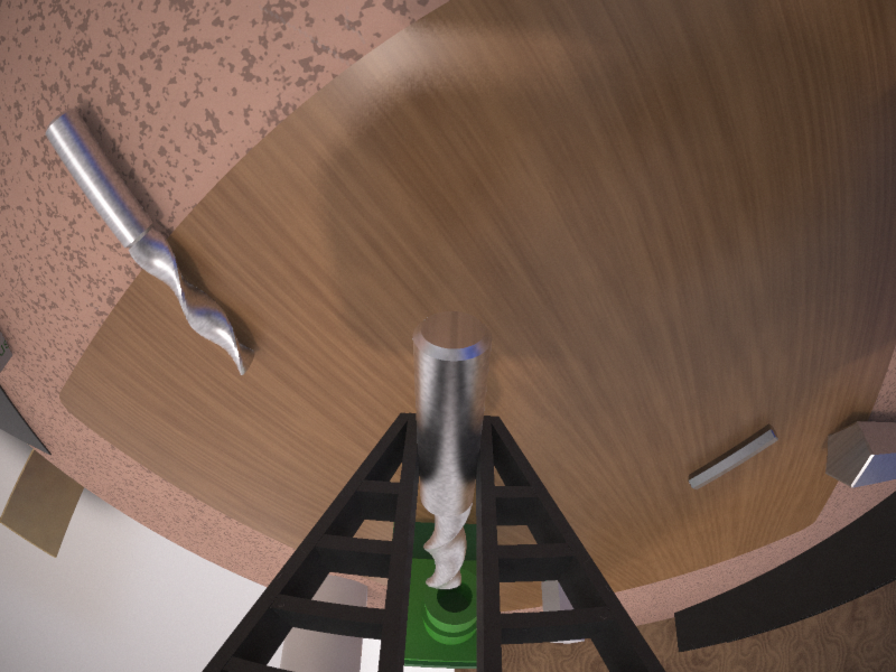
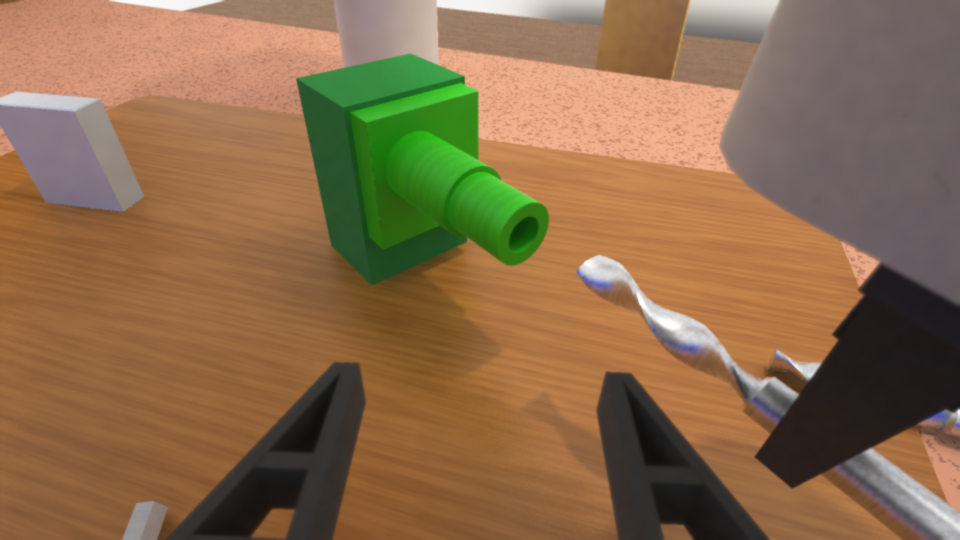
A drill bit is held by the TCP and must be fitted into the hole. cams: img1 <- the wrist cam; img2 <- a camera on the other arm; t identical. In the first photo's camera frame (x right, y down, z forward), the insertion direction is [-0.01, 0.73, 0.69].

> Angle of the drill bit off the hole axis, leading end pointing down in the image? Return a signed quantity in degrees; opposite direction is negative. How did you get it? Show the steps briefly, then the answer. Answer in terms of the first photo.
Leading end at (443, 582)
50 mm back along its center line: (446, 499)
If it were straight, that would be at (444, 524)
The difference has a component of 25.2 px up in the image
At about 4.5 px/mm, that's 25.2 / 4.5 = 5.6 mm
Its tail end leans asin(5.6 / 50) = 6° that way, so its leading end points down in the image
So: 6
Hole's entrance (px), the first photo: (454, 596)
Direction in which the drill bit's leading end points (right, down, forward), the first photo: [-0.02, 0.80, 0.60]
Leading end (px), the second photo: (589, 264)
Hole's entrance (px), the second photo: (523, 234)
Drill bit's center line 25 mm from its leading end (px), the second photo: (661, 320)
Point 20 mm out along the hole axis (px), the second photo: (573, 266)
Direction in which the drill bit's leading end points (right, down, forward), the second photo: [-0.62, -0.57, 0.53]
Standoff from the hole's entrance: 22.4 mm
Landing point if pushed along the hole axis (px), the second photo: (533, 229)
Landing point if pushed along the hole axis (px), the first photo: (443, 596)
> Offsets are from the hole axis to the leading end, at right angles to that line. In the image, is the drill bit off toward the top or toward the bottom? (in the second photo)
Top
